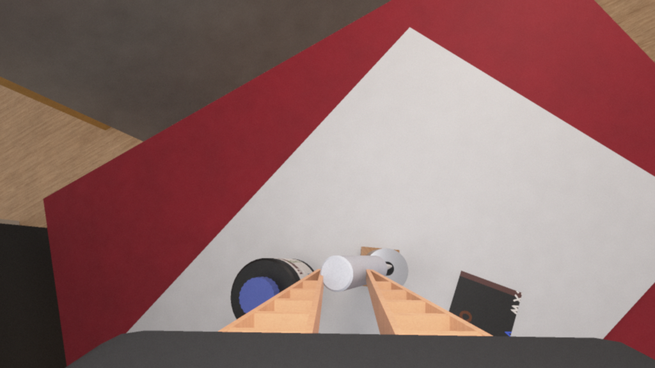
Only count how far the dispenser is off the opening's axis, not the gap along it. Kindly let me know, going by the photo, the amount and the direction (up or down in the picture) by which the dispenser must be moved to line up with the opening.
Down, 1.9 mm
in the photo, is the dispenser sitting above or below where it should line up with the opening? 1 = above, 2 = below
1
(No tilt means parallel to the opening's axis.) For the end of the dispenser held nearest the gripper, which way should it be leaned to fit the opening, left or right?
right
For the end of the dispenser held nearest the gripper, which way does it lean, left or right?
left
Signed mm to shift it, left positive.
3.3 mm
